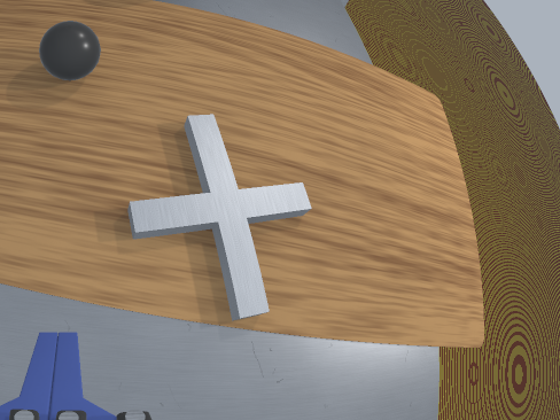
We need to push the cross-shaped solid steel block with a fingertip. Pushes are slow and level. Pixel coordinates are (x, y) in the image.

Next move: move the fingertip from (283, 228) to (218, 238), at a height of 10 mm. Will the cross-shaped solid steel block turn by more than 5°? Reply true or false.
true
